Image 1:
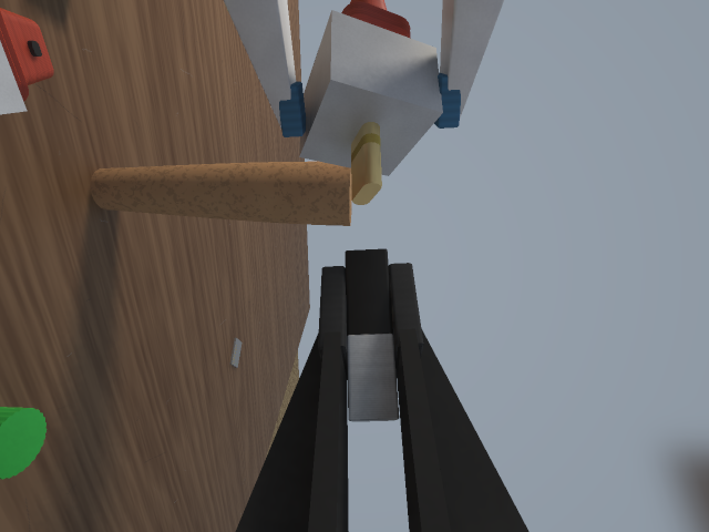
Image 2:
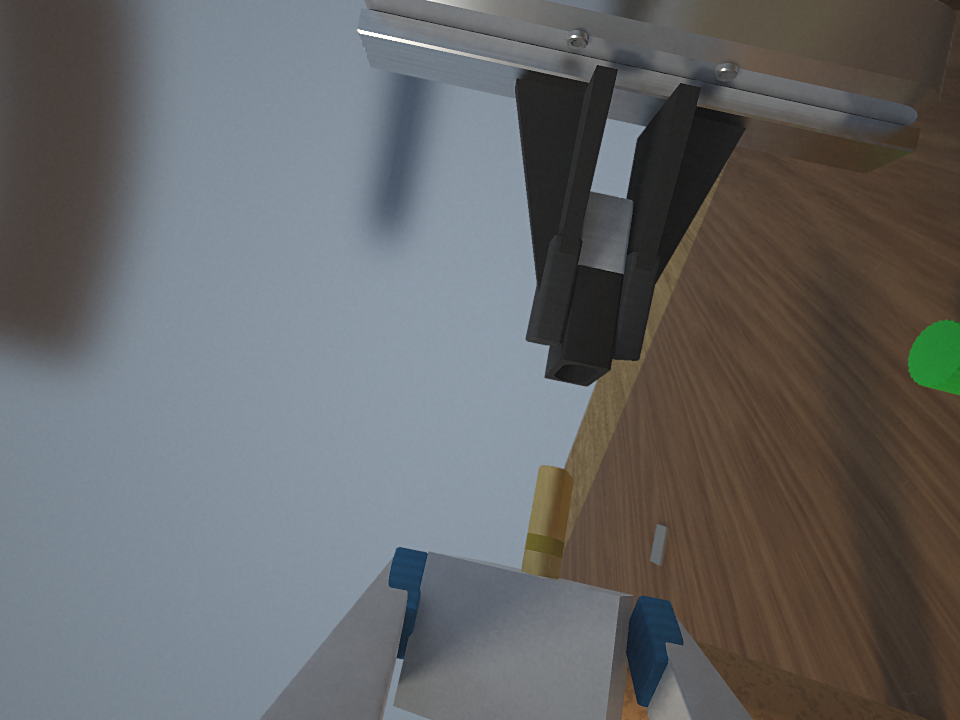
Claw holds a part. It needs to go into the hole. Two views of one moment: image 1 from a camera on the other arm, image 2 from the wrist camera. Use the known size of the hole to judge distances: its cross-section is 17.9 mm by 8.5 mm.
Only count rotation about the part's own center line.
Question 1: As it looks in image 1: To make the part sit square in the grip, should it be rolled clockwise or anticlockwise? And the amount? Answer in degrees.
anticlockwise, 24°

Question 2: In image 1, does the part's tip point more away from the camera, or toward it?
toward

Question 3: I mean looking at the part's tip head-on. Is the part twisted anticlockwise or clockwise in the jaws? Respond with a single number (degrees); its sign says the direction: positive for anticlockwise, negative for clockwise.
-24

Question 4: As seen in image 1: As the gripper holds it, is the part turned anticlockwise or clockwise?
clockwise
